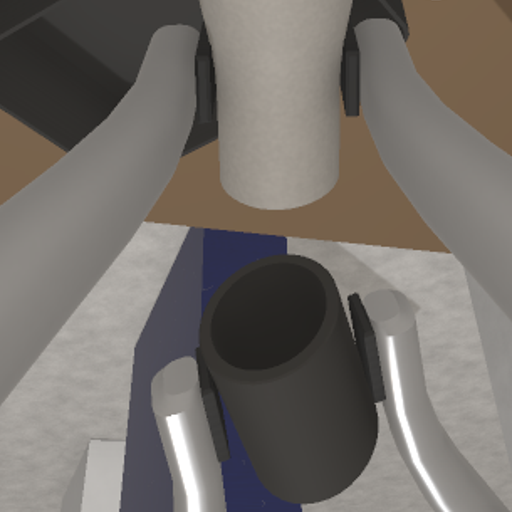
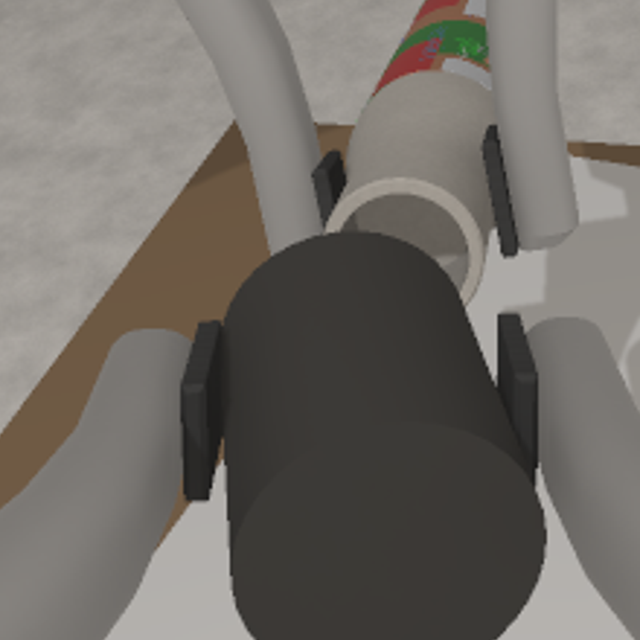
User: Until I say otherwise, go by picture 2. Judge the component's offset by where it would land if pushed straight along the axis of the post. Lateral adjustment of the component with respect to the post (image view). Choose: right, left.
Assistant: Right
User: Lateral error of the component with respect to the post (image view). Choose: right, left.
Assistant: Left
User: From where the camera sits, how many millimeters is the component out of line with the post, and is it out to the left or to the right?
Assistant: 3 mm, to the left
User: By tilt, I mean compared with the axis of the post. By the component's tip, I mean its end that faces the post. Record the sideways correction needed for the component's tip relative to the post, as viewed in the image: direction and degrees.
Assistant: Right, 16.2°
